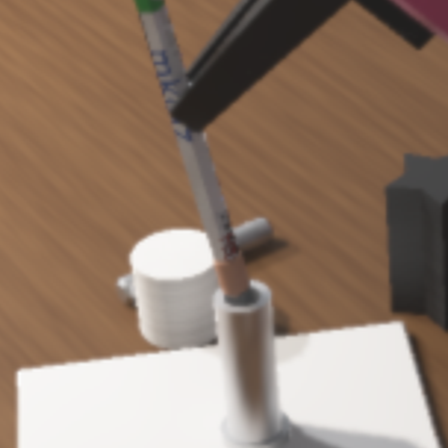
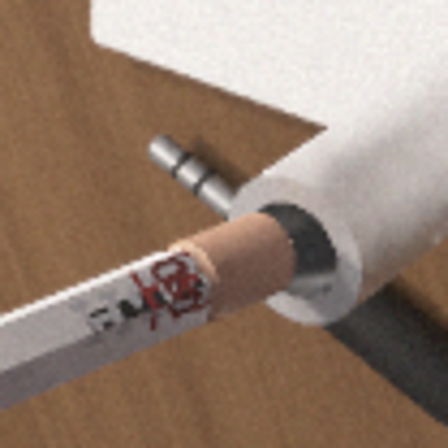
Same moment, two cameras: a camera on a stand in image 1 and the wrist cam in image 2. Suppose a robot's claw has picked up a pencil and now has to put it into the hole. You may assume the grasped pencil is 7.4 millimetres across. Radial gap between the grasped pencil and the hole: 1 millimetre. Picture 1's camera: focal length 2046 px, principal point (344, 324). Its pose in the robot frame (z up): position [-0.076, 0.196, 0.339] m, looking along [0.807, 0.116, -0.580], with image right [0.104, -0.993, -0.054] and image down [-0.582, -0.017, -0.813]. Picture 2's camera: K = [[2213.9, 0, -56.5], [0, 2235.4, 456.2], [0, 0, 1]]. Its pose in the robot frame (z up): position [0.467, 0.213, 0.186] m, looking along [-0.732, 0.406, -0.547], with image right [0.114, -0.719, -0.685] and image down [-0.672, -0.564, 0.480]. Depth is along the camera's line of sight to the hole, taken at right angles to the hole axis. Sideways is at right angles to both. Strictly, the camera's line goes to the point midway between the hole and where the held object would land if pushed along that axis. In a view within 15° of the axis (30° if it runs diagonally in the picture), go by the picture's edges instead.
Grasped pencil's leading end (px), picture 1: (237, 290)
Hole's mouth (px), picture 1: (242, 296)
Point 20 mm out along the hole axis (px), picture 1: (235, 229)
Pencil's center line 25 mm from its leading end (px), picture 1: (211, 204)
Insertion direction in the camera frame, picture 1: [0.05, 0.81, 0.58]
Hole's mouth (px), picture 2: (293, 251)
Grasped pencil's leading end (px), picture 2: (272, 249)
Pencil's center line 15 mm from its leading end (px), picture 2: (144, 303)
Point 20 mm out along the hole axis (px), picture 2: (149, 355)
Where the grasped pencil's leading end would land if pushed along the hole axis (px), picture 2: (284, 241)
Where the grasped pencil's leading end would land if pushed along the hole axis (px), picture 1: (237, 295)
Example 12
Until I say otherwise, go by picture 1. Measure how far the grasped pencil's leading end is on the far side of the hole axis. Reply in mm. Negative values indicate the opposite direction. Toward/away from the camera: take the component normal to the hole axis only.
0.5
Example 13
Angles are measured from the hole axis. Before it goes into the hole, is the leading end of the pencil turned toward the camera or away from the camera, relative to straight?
toward
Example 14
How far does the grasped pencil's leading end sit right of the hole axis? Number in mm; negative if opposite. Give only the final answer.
-1.1
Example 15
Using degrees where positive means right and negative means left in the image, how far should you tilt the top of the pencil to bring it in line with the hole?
10°
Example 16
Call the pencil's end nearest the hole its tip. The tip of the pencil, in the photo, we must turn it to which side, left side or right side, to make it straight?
left
